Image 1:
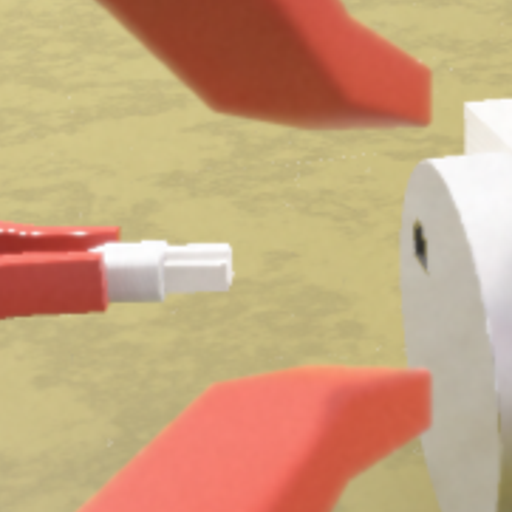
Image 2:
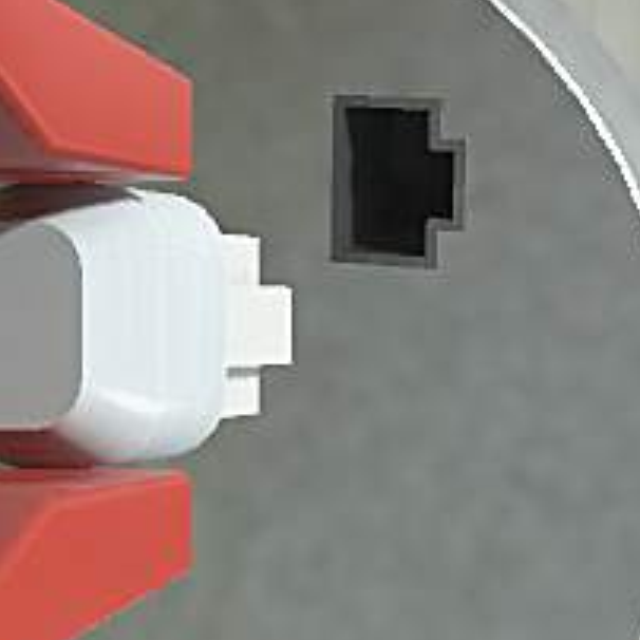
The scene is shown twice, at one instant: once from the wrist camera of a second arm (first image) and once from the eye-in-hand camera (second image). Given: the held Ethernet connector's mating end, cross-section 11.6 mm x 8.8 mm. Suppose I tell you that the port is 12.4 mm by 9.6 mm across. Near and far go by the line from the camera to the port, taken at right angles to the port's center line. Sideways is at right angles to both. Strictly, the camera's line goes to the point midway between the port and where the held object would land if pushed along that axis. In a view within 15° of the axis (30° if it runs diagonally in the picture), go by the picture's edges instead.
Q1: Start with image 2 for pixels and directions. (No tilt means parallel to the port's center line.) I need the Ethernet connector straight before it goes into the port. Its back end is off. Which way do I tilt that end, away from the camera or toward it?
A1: Away from the camera.
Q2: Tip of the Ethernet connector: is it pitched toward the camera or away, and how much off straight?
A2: Away, 6.6°
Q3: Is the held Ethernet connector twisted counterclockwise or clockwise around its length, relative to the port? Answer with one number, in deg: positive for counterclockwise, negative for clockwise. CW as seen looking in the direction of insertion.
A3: +4.3
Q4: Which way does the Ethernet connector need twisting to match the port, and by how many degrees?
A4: Clockwise, 4.3°
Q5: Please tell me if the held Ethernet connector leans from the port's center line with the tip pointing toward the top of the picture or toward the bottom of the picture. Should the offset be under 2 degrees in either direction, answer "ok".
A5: Down
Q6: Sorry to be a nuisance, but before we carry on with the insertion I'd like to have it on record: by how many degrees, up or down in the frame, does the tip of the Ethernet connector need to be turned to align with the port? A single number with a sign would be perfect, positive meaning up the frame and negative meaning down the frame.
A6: +8.8°
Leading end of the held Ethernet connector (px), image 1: (230, 269)
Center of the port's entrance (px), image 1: (420, 247)
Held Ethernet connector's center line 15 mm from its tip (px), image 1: (166, 271)
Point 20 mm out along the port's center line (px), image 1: (338, 257)
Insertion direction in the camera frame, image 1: [0.98, -0.11, 0.18]
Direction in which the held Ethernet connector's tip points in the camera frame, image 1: [1.00, -0.03, 0.01]
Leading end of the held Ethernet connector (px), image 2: (212, 325)
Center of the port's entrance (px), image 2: (385, 181)
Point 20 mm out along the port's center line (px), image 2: (312, 216)
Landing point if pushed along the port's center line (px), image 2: (399, 222)
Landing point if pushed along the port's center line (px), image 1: (423, 247)
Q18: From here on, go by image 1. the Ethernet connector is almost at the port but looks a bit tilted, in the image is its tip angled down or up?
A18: its tip is angled down.
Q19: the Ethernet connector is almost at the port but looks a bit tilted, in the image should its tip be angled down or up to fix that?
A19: its tip should be angled up.
